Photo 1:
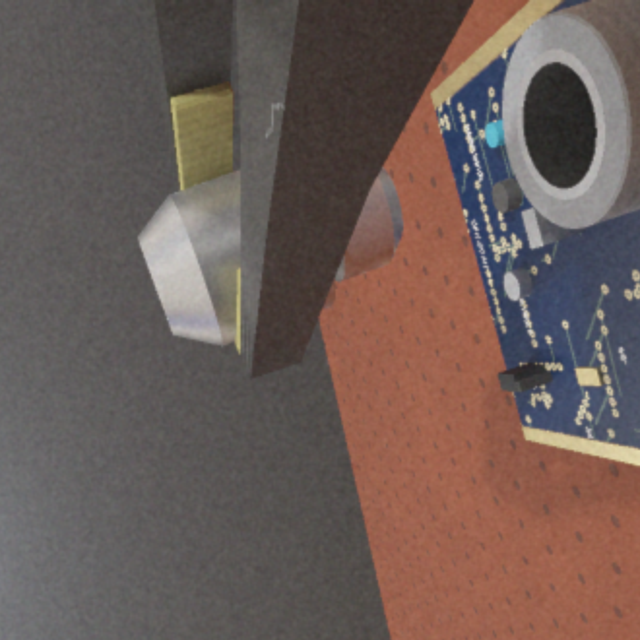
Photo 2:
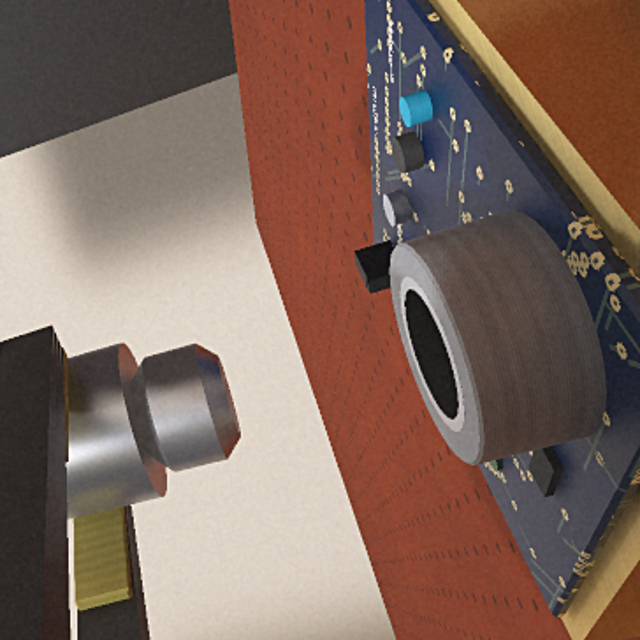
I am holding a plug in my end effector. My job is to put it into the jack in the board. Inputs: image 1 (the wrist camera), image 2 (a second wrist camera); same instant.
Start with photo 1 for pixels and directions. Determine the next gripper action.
Shift the plug 0.30 cm up in the image and 0.37 cm towards the camera. Then slide it straight in.
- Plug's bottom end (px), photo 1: (385, 203)
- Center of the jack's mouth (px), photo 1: (557, 127)
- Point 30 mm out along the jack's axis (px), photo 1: (384, 184)
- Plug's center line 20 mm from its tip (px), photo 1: (271, 245)
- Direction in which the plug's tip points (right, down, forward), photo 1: [0.94, -0.34, 0.03]
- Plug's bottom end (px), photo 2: (229, 395)
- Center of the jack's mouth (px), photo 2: (430, 353)
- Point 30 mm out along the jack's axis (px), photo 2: (227, 411)
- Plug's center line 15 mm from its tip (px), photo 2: (137, 420)
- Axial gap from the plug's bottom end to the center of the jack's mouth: 2.91 cm
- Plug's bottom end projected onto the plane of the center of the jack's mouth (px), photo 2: (419, 341)
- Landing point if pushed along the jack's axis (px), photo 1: (547, 150)
